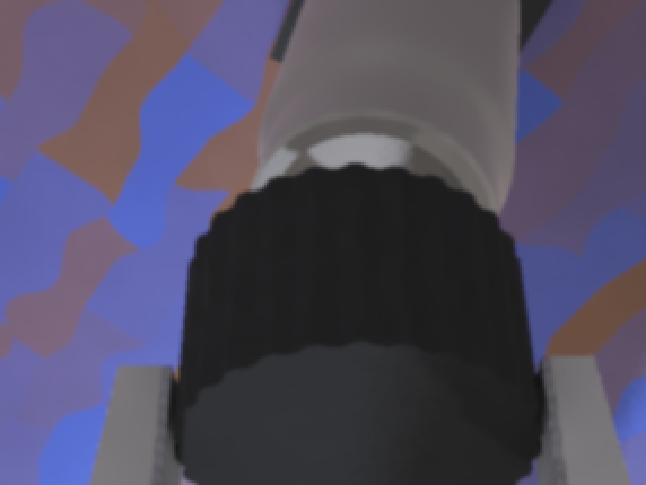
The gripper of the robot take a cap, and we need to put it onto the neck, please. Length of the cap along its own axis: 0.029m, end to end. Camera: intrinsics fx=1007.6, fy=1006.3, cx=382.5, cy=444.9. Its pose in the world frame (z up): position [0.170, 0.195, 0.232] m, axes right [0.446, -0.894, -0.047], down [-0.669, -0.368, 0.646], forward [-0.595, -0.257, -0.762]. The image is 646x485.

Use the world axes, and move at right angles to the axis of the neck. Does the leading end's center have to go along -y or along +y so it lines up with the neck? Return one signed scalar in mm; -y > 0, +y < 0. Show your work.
Move right ≈ 0.7 mm, along [0.28, -0.96, 0.04]
Move to the far side ≈ 4.7 mm, along [-0.95, -0.28, -0.13]
y: 0.7 × -0.96 + 4.7 × -0.28 = -2.0 mm
=> 2.0

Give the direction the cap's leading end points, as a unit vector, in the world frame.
[0.24, 0.21, -0.95]

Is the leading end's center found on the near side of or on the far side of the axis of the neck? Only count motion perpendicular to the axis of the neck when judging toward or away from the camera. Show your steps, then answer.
Leading end at (355,288), neck at (372,227)
Gap along the axis ≈ 22.2 mm
Pushed straight on, it lands at (372,202)
Its miss has a component of 24.1 px to the near side
Scale that way ≈ 5.11 px/mm
Offset = 24.1 / 5.11 = 4.7 mm
=> Near side

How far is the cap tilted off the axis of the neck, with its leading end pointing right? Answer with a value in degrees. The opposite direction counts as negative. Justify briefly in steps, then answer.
Leading end at (355,288)
20 mm back along its center line: (358,400)
If it were straight, that would be at (336,382)
The difference has a component of 24.8 px right
At about 7.4 px/mm, that's 24.8 / 7.4 = 3.4 mm
Its rear end leans asin(3.4 / 20) = 10° that way, so its leading end points left
=> -10

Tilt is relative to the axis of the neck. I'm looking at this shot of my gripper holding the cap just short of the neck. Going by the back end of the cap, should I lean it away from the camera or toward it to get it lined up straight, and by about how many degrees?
Toward the camera, 9°

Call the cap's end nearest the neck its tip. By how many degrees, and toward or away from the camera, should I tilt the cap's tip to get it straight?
9 degrees, away from the camera.

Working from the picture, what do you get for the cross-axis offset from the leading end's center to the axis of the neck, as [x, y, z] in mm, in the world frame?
[-4.3, -2.0, -0.6]

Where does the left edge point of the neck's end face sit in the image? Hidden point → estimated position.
(253,202)

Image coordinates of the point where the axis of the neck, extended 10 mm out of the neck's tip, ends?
(365,264)

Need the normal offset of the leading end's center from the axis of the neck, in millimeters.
4.8 mm
